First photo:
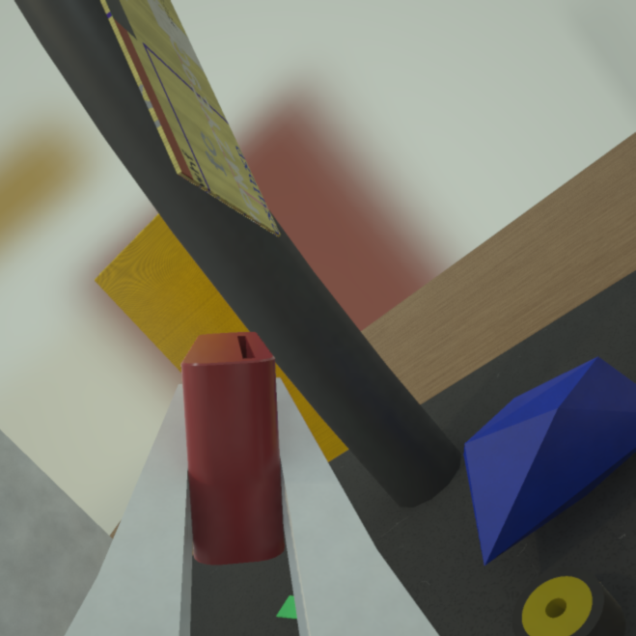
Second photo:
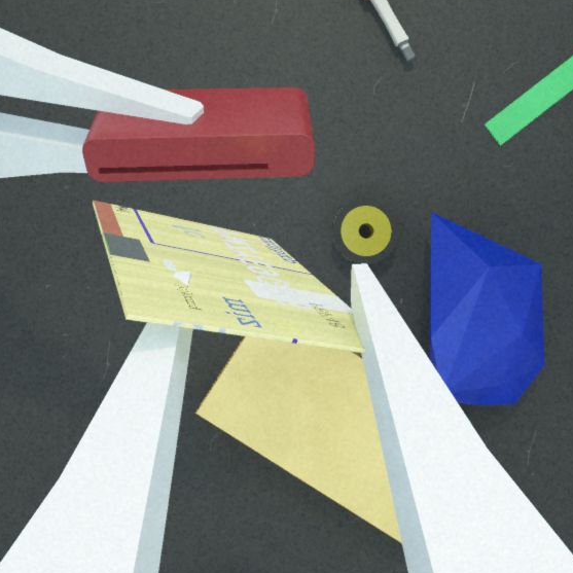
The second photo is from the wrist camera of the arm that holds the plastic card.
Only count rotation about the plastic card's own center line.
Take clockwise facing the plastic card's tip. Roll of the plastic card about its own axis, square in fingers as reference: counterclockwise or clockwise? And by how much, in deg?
Counterclockwise, 19.2°
